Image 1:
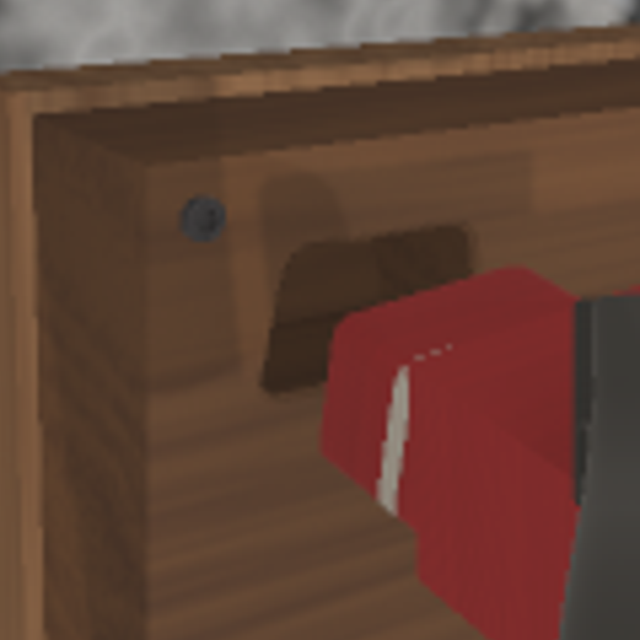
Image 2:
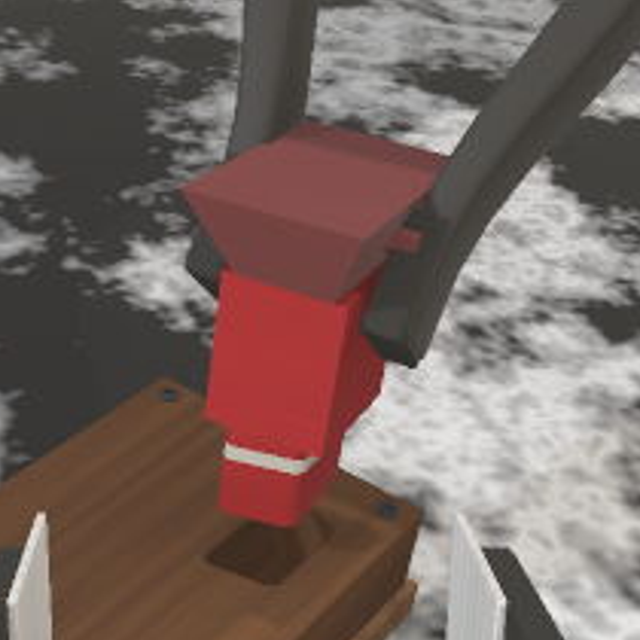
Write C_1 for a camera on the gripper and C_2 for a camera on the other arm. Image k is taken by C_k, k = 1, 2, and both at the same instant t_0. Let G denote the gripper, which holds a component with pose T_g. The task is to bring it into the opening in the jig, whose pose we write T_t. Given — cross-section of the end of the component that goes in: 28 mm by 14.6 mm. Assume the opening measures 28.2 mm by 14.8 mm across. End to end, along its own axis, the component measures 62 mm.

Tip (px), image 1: (433, 352)
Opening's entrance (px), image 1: (382, 307)
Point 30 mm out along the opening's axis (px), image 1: (581, 400)
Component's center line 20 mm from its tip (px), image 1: (552, 433)
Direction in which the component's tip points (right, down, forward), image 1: [-0.63, -0.40, 0.67]
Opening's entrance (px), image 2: (275, 537)
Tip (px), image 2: (281, 490)
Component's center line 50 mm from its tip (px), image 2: (321, 243)
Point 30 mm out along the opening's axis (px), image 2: (296, 413)
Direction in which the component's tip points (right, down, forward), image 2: [-0.11, 0.85, 0.52]
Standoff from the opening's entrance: 10.3 mm
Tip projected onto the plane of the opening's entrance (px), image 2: (274, 530)
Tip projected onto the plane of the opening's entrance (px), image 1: (370, 322)
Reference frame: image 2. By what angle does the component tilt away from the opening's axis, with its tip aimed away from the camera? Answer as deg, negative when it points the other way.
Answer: -7
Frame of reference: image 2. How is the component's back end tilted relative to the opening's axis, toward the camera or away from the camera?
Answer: Away
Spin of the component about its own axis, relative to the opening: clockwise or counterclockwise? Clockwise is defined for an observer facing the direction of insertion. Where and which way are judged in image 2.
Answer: Counterclockwise
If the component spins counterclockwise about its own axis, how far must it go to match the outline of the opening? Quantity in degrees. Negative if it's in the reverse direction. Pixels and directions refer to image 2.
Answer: -9
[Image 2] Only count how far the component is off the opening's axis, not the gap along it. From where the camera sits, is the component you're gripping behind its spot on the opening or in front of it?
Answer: Behind
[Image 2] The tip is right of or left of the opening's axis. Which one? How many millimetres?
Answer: Left, 0.5 mm
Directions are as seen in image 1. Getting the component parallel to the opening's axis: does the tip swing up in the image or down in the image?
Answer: Down
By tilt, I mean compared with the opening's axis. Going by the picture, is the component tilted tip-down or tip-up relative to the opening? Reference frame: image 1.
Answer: tip-up
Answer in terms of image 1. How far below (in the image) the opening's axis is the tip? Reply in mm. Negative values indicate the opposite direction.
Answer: 1.9
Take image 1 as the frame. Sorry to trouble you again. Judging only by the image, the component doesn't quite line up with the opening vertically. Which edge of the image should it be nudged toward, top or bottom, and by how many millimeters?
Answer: Top, 1.9 mm
